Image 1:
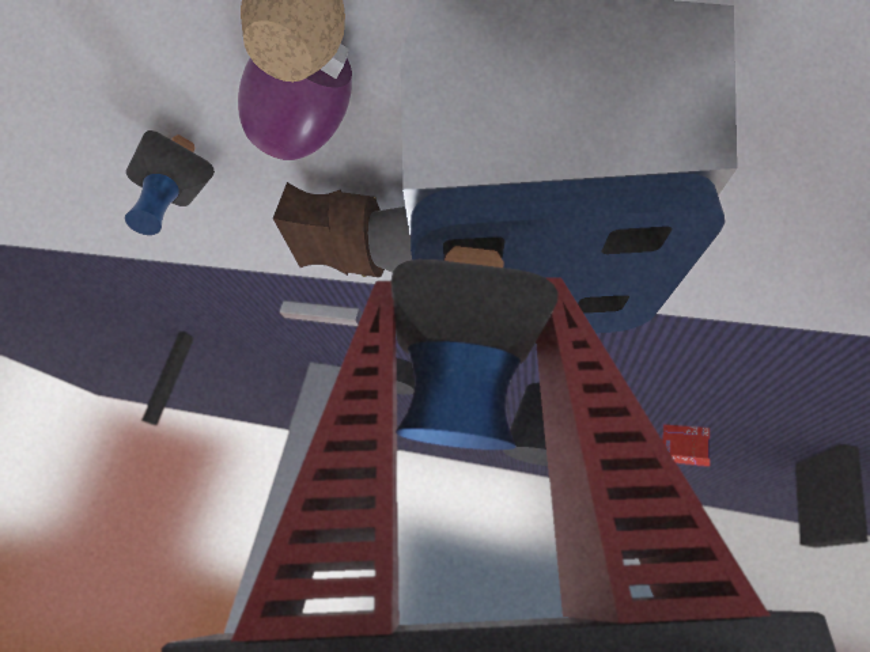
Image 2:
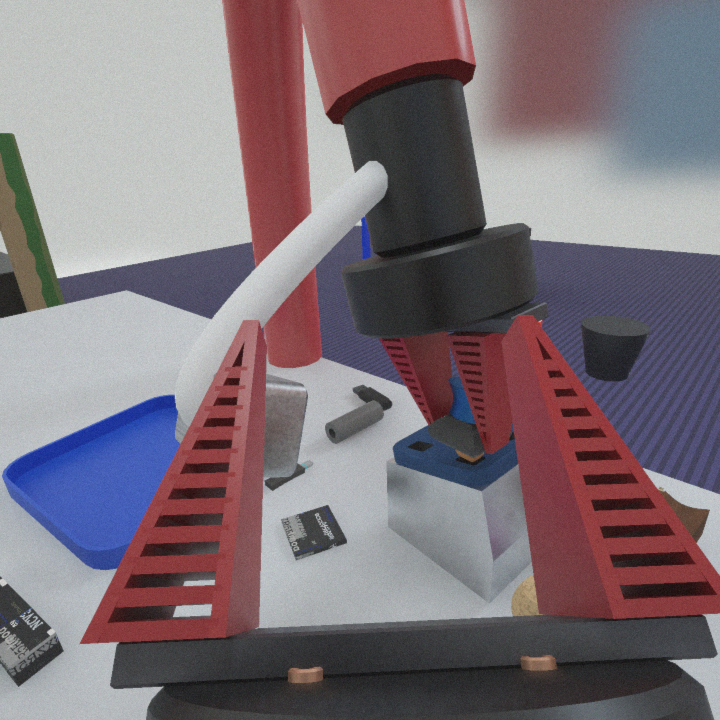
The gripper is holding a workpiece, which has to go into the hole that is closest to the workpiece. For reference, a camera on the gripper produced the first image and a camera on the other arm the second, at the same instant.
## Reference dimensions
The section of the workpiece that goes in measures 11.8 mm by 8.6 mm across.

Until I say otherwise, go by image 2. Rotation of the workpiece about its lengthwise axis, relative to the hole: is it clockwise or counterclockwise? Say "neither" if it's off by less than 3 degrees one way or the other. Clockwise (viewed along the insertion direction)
Clockwise

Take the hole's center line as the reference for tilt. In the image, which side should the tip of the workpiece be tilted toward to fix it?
Right

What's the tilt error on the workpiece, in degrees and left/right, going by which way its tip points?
7° left

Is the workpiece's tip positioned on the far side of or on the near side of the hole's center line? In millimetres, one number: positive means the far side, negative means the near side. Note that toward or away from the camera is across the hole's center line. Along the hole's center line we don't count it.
0

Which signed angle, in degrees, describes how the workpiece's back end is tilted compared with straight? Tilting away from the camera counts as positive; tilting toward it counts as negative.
-6°

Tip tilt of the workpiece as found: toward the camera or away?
As found, the tip is tilted 6° away from the camera.

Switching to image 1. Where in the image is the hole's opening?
(473,250)

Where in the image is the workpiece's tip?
(474,257)

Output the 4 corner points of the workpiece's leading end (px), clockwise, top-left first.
(452,245), (499,251), (494,268), (450,263)

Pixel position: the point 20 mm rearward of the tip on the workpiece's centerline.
(465,345)

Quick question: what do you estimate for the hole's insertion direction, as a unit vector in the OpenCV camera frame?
[-0.04, -0.91, 0.41]

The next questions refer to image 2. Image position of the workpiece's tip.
(469,455)

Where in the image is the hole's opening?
(470,458)

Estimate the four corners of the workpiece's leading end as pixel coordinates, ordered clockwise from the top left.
(457,454), (467,449), (482,456), (472,462)

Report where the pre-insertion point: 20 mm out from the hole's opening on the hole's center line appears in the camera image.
(463,420)

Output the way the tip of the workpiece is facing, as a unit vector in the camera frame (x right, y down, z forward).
[0.10, 0.94, 0.33]

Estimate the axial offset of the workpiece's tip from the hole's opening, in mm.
2

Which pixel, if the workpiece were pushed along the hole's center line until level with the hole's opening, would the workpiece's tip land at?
(470,458)

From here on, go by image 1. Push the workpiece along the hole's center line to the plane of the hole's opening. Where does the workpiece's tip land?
(473,250)
